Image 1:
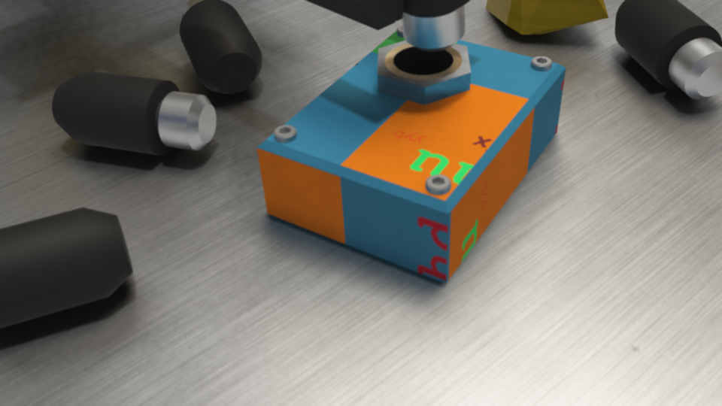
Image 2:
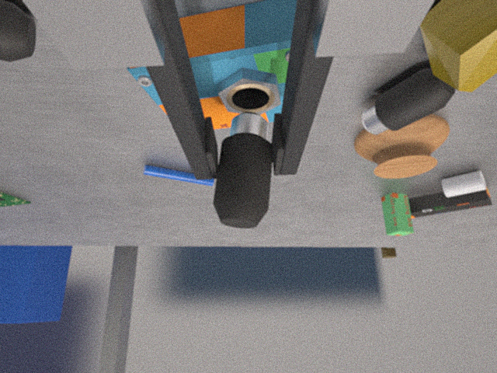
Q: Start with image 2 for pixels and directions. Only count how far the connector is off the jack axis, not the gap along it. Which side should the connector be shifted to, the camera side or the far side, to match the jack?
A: The camera side, 4.1 mm.

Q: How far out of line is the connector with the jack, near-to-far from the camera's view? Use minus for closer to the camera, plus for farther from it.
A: +4.1 mm

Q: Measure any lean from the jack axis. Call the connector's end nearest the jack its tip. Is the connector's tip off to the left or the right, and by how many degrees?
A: The right, 6°

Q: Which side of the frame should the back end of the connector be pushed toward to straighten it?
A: Right

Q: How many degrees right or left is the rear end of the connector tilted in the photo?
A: 6° left.
